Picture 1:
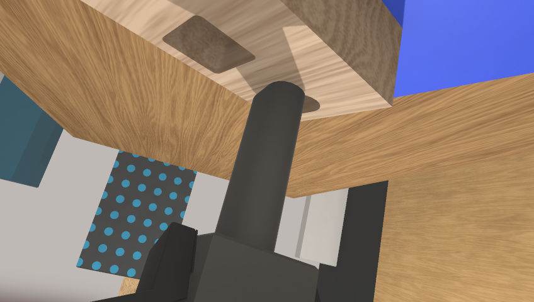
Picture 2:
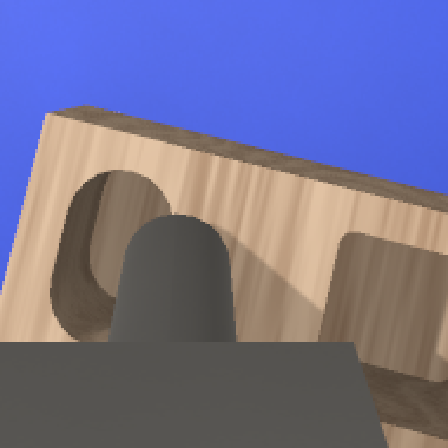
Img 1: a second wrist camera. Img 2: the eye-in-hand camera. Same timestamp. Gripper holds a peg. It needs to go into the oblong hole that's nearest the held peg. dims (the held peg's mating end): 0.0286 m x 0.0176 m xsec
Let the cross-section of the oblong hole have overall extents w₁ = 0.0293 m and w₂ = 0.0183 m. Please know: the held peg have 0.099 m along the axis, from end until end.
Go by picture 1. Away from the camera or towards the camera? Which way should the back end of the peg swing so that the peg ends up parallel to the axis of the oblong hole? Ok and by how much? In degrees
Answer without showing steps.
away, 10.0 degrees
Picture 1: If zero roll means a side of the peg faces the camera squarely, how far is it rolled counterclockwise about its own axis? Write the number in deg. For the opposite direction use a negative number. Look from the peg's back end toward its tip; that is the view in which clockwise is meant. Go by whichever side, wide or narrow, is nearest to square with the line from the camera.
-27.0
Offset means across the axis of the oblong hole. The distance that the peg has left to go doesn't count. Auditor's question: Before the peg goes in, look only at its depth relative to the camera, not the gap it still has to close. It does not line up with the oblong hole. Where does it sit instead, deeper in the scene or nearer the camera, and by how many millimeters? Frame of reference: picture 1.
Nearer the camera, 10.8 mm
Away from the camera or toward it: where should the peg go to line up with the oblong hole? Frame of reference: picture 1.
Away from it
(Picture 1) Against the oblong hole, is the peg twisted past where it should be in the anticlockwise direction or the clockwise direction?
anticlockwise
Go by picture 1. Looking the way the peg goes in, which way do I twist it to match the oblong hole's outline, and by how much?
Clockwise, 13.1°
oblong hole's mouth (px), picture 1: (292, 105)
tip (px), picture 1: (278, 99)
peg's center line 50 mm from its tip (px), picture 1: (252, 203)
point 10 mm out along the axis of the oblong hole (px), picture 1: (288, 123)
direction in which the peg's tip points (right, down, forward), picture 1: [0.21, -0.87, 0.44]
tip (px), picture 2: (176, 301)
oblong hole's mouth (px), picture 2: (111, 258)
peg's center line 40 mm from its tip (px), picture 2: (171, 408)
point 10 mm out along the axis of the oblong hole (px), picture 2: (101, 268)
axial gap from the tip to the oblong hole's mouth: 3.7 mm
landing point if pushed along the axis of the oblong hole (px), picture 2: (178, 296)
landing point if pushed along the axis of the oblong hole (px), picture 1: (279, 92)
